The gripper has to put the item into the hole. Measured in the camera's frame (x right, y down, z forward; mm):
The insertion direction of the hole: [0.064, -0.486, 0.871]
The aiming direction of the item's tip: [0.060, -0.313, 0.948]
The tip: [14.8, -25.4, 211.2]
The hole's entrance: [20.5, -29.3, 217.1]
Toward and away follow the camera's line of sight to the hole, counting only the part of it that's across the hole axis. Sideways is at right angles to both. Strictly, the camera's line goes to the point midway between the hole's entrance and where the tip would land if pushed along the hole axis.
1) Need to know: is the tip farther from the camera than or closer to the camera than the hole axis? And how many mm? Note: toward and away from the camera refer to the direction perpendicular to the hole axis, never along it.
0.2 mm farther

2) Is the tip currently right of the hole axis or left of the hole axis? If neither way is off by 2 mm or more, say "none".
left

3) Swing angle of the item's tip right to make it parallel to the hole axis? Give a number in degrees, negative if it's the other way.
1

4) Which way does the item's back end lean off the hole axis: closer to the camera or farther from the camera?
closer
